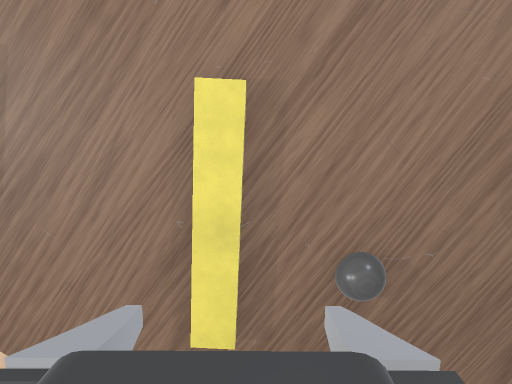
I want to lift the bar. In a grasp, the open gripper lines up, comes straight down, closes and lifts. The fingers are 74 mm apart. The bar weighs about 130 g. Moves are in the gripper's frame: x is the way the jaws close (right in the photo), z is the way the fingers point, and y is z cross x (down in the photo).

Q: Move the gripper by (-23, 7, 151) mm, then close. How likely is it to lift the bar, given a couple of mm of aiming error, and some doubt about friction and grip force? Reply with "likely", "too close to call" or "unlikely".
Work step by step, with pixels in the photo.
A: Open fingertips: (173, 224) and (263, 225)
Their height above the table: 20 mm
Way in: clear.
Between the pads: nothing. They close 4 mm short of it.
Answer: unlikely
